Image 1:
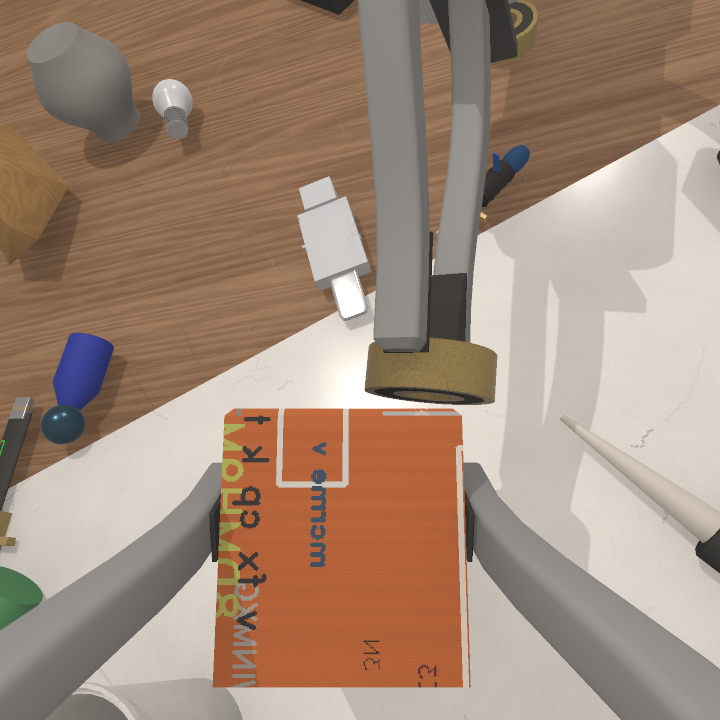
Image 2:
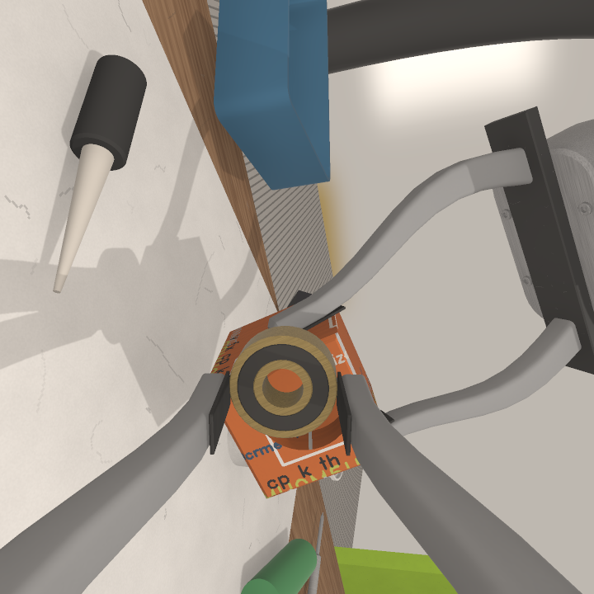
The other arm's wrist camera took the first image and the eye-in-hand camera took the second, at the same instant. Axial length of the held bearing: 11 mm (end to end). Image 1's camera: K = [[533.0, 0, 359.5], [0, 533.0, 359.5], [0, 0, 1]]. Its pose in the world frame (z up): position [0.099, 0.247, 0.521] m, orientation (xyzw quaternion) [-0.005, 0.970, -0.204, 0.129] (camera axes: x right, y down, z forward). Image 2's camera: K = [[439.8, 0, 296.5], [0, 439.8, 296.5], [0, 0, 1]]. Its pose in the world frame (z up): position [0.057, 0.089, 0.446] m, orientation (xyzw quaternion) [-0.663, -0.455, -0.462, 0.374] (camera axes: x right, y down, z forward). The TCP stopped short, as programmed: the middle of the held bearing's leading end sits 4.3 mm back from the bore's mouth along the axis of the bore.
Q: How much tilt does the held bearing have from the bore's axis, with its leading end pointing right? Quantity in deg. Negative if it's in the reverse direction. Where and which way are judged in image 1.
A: -6
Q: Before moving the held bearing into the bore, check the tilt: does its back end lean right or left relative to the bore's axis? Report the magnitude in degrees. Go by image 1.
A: 6° right
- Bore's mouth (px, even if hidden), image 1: x=365, y=414
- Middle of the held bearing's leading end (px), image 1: x=428, y=396
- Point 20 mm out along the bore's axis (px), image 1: x=364, y=332
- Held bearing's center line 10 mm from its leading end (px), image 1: x=431, y=355
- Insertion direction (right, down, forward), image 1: [0.00, 0.99, -0.17]
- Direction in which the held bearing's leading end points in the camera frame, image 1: [-0.10, 0.98, -0.17]
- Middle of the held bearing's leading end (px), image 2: x=286, y=374
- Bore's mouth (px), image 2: x=303, y=408
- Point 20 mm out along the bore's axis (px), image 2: x=303, y=445
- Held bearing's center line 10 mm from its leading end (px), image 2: x=283, y=387
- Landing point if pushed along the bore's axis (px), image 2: x=286, y=368
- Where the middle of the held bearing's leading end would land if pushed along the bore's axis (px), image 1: x=428, y=414
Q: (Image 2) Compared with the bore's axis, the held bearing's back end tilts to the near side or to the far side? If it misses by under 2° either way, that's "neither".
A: Near side
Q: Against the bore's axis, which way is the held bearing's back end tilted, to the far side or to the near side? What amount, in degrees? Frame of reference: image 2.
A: 5° to the near side
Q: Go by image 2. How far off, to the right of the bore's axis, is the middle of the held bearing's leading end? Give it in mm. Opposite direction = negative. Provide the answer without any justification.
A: -6.0
